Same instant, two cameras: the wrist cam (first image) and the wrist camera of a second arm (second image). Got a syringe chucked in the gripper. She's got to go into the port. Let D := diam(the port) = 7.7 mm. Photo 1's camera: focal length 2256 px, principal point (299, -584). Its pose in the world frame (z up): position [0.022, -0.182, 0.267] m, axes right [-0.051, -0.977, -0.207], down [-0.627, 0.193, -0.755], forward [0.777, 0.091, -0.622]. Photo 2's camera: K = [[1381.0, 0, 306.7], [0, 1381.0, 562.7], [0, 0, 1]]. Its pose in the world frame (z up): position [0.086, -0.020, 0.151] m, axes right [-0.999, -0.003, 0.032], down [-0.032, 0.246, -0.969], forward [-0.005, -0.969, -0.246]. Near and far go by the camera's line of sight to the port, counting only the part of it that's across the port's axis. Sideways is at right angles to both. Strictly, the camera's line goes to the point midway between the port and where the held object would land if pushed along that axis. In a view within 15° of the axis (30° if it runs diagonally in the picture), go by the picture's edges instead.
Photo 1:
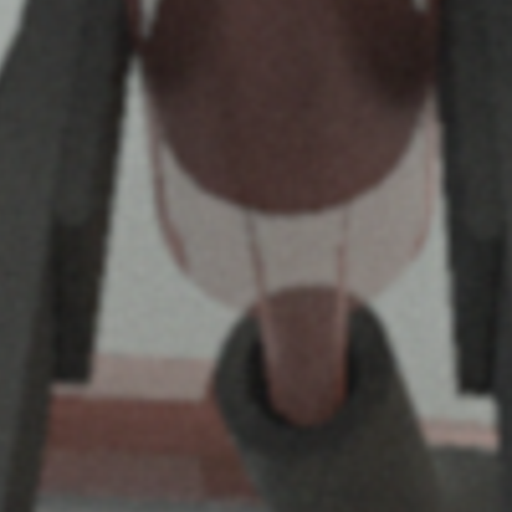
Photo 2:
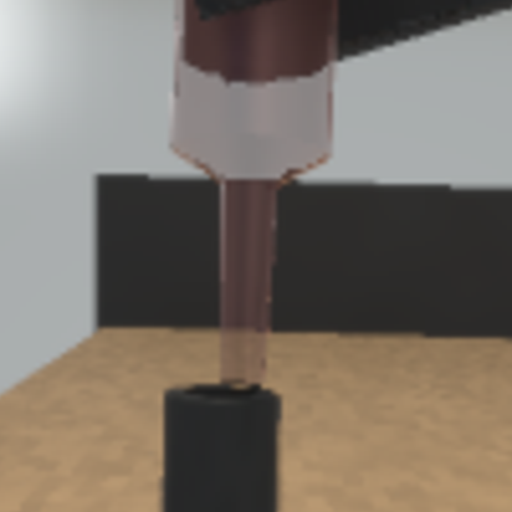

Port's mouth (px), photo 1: (301, 367)
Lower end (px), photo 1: (307, 389)
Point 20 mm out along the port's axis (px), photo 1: (230, 195)
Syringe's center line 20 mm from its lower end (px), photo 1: (296, 213)
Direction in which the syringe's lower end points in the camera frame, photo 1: [0.03, 0.77, 0.64]
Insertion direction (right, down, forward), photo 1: [0.21, 0.75, 0.62]
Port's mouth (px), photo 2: (222, 391)
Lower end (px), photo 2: (241, 383)
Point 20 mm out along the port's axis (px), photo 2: (225, 183)
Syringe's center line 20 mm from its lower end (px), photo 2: (249, 179)
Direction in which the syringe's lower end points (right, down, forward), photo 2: [-0.04, 1.00, 0.07]
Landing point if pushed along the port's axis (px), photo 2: (241, 391)
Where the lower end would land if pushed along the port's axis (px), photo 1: (310, 395)

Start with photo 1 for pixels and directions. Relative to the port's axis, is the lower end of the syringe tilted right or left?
Left

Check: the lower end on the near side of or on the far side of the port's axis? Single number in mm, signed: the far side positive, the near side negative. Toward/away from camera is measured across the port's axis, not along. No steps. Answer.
-2

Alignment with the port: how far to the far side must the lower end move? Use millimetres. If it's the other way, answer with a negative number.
2

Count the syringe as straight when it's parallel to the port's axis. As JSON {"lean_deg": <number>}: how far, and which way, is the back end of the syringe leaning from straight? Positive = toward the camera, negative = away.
{"lean_deg": 4}

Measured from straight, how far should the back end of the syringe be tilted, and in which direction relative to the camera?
4°, away from the camera
